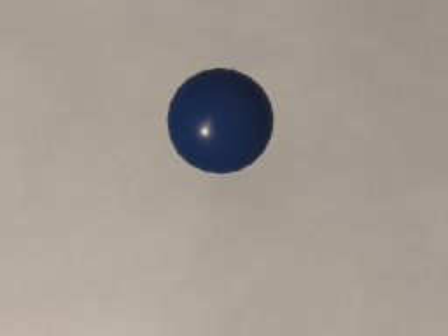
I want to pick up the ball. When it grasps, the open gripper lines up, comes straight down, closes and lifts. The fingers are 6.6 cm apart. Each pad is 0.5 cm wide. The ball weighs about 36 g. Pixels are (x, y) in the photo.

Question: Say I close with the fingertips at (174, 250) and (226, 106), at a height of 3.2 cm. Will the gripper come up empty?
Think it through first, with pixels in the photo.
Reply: Way in: a finger hits the ball at (218, 97).
Answer: Yes.
